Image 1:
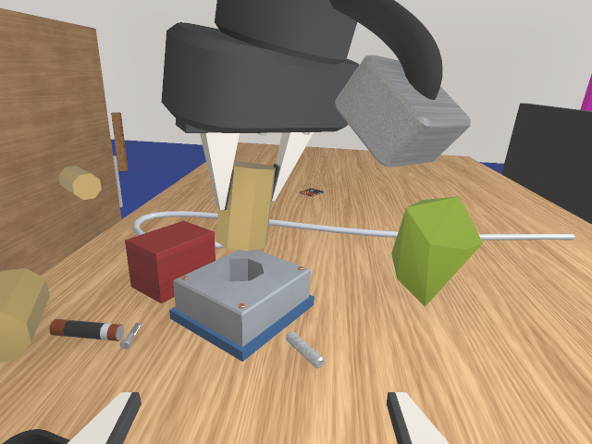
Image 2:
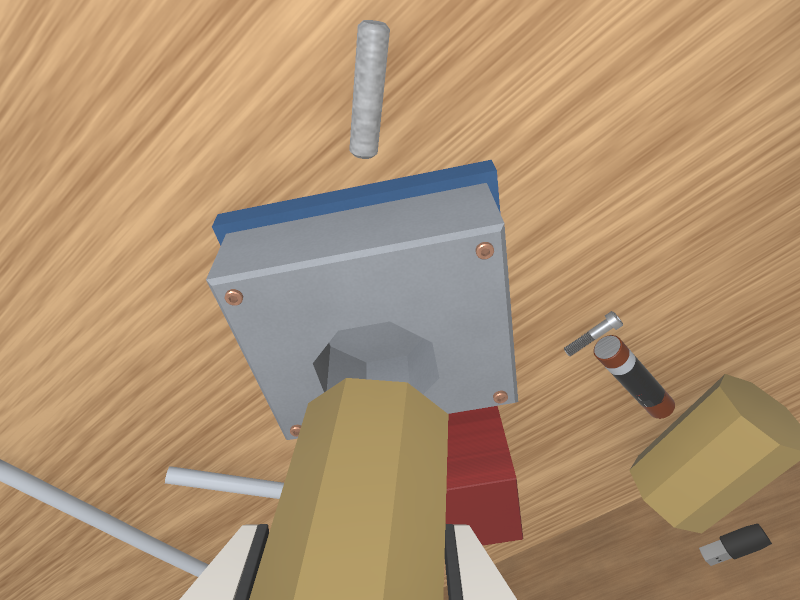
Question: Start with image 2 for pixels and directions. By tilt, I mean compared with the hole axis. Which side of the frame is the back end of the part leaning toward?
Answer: Left
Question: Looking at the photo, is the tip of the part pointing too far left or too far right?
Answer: It's pointing too far right.
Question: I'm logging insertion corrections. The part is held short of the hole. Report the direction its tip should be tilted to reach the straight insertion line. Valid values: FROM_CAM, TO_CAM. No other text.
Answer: FROM_CAM
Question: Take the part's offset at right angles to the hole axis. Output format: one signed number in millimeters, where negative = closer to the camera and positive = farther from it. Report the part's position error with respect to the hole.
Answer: -3
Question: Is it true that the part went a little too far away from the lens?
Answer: No
